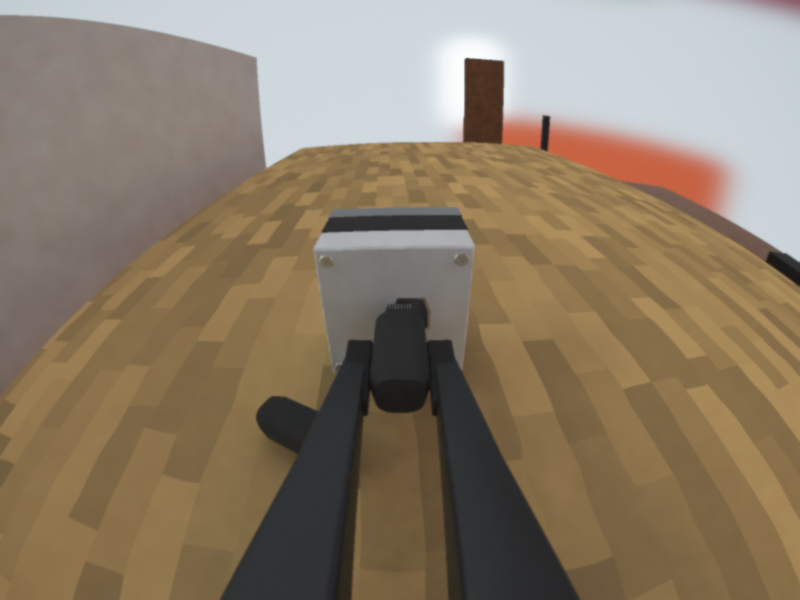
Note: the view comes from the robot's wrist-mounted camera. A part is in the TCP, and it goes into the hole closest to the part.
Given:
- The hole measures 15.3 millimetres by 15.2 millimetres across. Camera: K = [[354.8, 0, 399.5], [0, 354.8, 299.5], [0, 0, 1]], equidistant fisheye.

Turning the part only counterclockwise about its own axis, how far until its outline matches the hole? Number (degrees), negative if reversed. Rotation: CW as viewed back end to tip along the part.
1

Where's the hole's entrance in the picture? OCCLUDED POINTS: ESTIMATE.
x=411, y=314

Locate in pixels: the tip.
x=400, y=317

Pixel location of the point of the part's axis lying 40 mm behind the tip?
x=399, y=379

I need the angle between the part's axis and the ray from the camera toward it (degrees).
34 deg

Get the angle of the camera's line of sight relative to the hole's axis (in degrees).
34 deg

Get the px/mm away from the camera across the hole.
1.8

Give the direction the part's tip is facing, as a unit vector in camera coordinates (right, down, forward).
[0.00, -0.52, 0.86]

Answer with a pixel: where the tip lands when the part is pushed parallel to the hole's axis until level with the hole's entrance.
x=400, y=315
